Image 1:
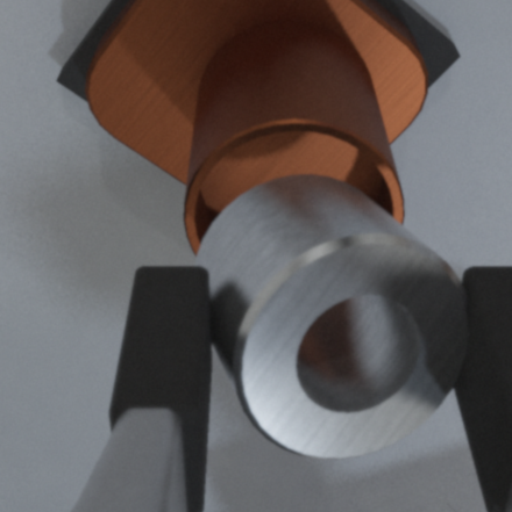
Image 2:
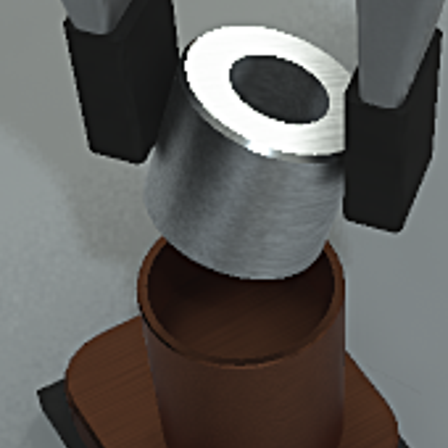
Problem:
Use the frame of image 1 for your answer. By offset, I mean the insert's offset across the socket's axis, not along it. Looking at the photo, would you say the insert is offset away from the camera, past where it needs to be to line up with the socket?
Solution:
No

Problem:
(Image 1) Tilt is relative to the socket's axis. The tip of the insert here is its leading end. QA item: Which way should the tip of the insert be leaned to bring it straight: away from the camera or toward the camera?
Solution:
The tip should be leaned 12° toward the camera.

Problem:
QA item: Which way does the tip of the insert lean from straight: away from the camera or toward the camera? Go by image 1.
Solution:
The tip leans 12° away from the camera.

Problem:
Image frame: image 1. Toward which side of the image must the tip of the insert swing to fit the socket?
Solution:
Right
